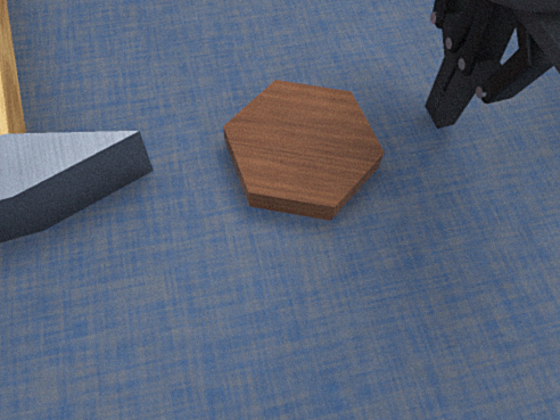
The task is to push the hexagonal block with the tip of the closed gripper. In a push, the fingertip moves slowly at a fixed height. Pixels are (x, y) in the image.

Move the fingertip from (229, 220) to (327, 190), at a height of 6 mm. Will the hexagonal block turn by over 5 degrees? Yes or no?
Yes
